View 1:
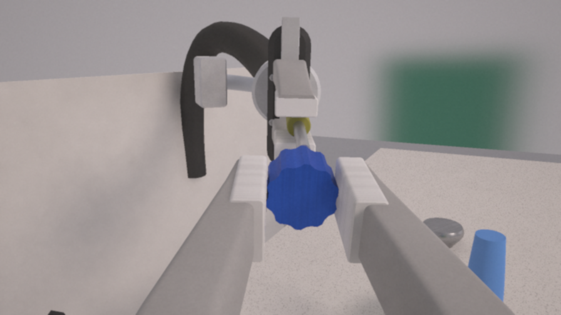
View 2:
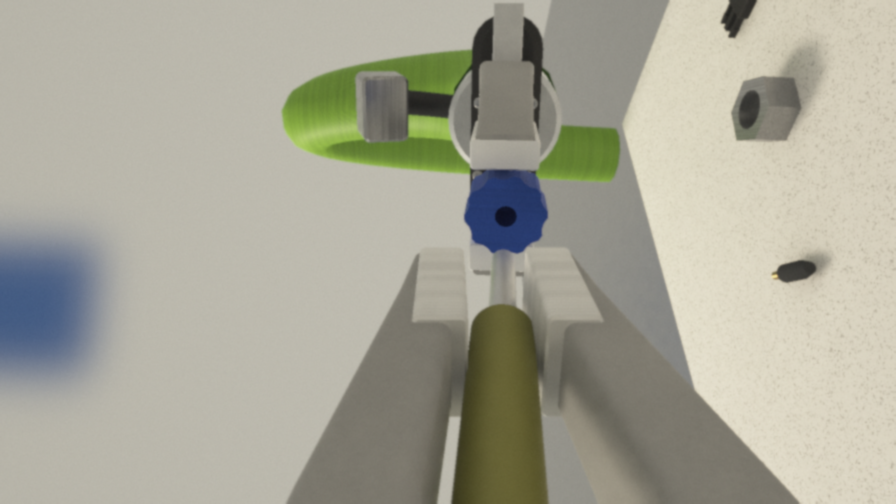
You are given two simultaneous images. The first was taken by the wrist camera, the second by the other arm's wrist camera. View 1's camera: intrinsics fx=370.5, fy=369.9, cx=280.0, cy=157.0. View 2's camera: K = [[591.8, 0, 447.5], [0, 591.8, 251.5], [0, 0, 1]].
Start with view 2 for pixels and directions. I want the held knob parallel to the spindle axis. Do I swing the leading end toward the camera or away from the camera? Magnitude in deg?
0°
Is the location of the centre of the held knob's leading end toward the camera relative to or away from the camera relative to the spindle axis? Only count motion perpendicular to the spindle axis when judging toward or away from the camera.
toward
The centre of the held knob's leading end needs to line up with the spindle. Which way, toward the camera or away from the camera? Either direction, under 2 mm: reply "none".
away
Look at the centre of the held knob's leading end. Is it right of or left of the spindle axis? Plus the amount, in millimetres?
1 mm right
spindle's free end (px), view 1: (303, 151)
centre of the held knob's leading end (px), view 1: (299, 176)
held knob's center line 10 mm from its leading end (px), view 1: (301, 188)
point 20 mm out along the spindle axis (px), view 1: (307, 169)
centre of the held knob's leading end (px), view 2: (505, 216)
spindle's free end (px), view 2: (503, 260)
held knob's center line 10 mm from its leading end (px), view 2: (505, 206)
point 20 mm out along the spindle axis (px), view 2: (503, 233)
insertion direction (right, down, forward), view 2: [-0.09, 0.38, -0.92]
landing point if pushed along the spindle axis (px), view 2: (505, 248)
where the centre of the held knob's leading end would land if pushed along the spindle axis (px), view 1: (295, 152)
